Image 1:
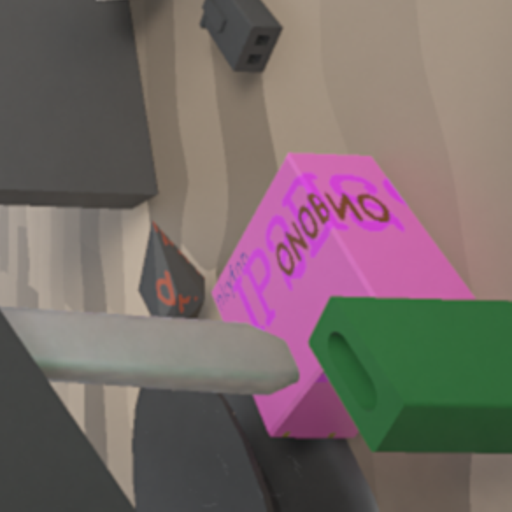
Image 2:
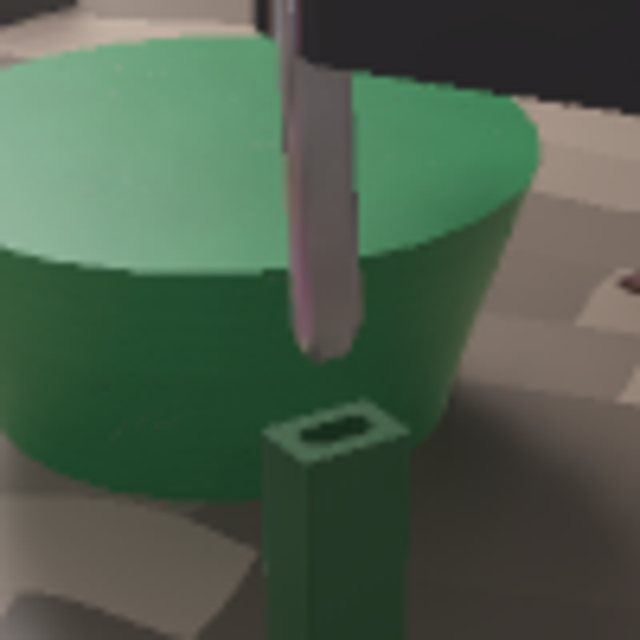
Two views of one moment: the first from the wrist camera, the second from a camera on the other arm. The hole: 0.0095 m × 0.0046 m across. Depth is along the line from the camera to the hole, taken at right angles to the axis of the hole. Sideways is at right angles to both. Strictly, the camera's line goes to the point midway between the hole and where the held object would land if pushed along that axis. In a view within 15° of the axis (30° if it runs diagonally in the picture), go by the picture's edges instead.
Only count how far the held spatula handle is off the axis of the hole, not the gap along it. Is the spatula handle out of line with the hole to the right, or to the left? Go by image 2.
left
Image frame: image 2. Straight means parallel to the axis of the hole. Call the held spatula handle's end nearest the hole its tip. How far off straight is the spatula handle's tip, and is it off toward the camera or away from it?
2°, away from the camera
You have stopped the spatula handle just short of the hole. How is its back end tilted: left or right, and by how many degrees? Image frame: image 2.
Left, 2°
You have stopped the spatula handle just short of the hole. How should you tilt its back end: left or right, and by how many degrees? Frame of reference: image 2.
Right, 2°
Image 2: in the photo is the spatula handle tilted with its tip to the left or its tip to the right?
right
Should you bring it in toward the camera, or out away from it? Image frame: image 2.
In toward the camera
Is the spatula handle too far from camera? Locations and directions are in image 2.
Yes
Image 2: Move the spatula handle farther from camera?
No
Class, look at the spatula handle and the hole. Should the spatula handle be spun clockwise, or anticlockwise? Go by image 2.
anticlockwise
